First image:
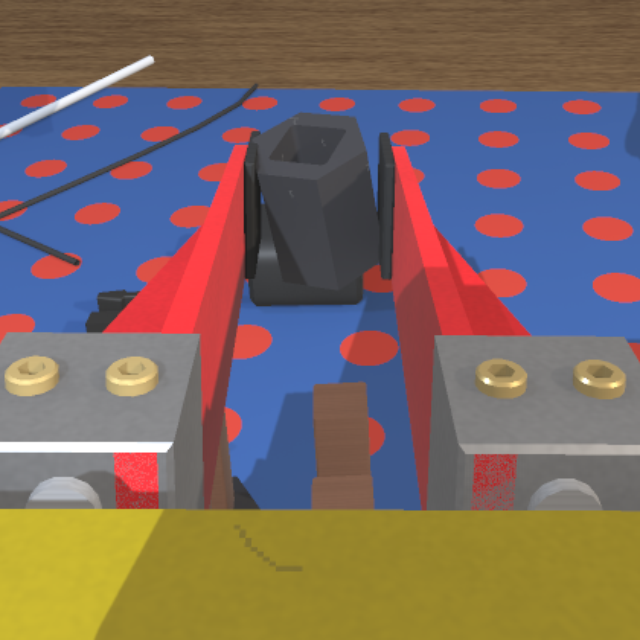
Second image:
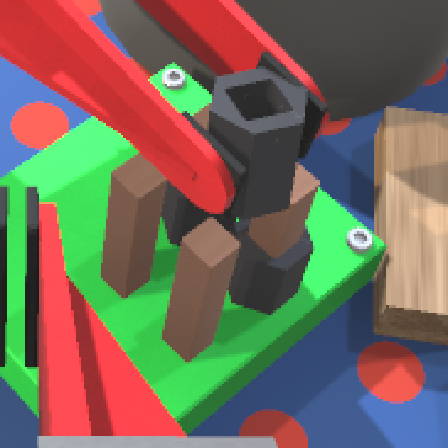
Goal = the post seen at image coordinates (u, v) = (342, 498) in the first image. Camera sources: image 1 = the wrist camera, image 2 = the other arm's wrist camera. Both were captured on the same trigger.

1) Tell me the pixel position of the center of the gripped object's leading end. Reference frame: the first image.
(329, 252)

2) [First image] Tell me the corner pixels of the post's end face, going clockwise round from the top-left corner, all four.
(312, 477), (372, 474), (375, 520), (311, 523)

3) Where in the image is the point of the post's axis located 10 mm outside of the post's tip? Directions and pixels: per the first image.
(339, 446)

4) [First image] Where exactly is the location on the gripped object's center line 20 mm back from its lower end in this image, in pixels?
(310, 157)

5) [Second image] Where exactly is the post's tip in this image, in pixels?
(139, 175)

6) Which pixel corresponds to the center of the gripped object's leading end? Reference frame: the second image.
(247, 186)

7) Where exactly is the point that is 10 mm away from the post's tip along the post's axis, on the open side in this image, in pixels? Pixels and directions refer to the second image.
(143, 149)

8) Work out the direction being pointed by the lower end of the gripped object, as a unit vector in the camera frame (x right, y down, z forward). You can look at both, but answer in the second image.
[0.01, 0.75, 0.66]

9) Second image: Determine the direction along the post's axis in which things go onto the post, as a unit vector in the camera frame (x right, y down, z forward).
[-0.02, 0.60, 0.80]

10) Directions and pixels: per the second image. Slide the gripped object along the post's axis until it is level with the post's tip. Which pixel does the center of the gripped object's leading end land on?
(228, 255)

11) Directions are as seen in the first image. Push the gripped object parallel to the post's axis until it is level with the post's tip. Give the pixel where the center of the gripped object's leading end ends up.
(337, 382)

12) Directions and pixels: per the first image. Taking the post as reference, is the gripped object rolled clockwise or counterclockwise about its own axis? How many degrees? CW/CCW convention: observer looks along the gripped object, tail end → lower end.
Clockwise, 22.8 degrees

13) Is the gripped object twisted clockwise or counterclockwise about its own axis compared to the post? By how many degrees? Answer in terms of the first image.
Clockwise, 22.8 degrees

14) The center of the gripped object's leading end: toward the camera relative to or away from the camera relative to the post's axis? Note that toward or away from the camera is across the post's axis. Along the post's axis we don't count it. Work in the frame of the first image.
Away

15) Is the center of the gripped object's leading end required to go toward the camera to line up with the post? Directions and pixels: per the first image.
Yes

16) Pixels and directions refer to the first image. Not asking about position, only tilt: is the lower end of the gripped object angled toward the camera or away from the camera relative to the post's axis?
Away

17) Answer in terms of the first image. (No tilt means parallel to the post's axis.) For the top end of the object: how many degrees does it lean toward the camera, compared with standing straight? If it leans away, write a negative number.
+9.9°

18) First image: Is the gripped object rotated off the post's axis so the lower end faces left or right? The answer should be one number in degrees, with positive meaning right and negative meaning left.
+6.3

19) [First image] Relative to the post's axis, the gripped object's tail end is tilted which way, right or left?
Left

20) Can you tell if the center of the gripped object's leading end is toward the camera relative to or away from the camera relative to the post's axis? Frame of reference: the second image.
Toward

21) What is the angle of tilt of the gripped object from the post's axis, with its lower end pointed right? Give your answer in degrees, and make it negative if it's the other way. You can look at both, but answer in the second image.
+4.4
